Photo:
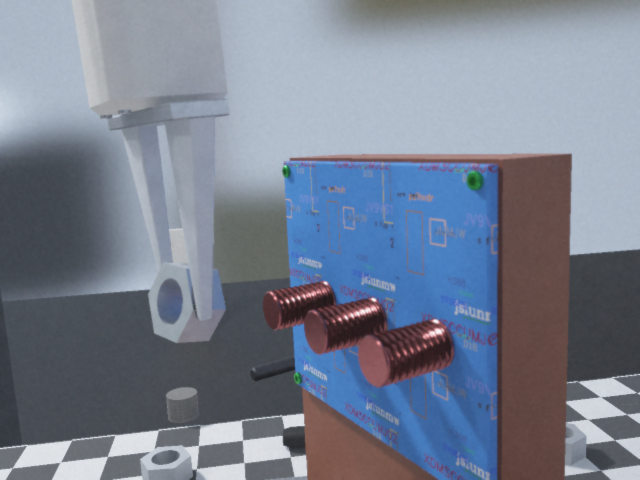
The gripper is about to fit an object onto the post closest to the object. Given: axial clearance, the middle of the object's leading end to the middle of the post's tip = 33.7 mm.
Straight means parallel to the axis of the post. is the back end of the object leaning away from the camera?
no
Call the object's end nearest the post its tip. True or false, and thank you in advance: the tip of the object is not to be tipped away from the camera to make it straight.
True
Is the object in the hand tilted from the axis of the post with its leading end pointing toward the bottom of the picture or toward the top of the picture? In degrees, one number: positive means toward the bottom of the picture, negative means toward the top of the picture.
8
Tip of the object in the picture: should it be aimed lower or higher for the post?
higher
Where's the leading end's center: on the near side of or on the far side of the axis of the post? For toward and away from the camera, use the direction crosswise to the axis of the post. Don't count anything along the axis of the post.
near side
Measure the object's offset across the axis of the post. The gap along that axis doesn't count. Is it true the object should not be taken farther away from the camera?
No
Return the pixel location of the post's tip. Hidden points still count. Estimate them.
(270, 311)
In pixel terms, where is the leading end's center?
(202, 301)
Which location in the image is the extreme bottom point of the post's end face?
(274, 329)
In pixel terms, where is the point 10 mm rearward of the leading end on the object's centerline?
(183, 301)
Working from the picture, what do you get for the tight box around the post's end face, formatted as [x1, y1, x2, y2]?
[262, 292, 279, 329]
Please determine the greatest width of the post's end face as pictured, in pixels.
37
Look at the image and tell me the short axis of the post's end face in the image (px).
15
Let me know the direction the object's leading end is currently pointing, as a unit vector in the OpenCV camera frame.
[0.69, 0.07, 0.72]
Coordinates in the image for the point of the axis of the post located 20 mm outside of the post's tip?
(232, 318)
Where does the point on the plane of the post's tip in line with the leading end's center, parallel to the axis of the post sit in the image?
(268, 289)
